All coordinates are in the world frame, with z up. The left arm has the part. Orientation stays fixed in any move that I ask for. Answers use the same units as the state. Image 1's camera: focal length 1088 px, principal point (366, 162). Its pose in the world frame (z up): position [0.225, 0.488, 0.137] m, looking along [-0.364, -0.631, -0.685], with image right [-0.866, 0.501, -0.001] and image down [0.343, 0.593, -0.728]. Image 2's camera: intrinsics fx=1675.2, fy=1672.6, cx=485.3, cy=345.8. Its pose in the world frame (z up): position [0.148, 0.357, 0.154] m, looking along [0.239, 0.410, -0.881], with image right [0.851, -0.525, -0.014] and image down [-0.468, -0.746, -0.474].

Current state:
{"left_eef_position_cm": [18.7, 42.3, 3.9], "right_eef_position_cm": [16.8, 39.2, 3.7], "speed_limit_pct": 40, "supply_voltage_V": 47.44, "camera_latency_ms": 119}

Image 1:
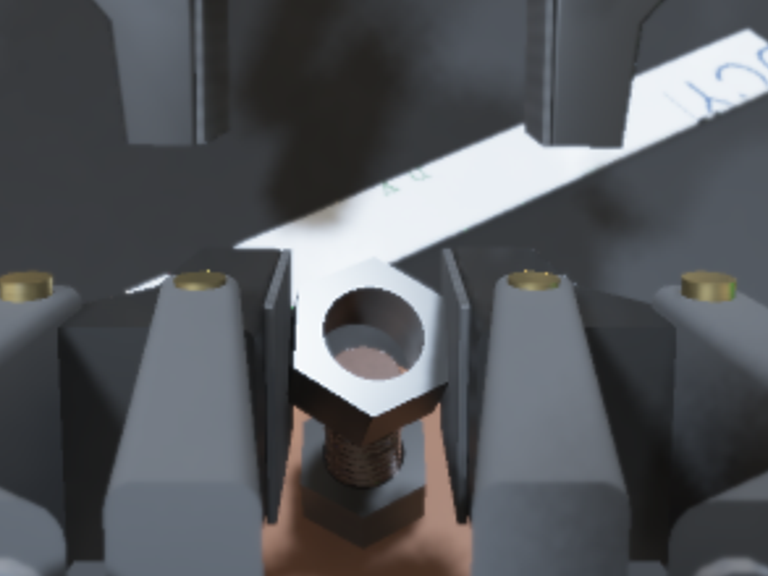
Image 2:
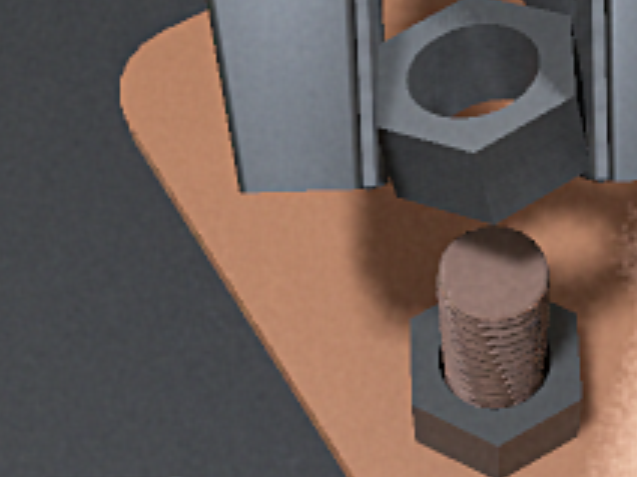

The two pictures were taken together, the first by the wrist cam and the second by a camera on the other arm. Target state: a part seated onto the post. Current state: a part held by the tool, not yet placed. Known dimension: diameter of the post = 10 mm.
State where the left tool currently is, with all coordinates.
[18.7, 42.3, 3.9]

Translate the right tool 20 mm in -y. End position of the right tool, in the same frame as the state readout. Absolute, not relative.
[16.8, 37.2, 3.7]

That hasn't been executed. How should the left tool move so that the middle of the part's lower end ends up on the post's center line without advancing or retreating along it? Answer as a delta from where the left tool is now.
[-0.3, -0.5, 0.0]
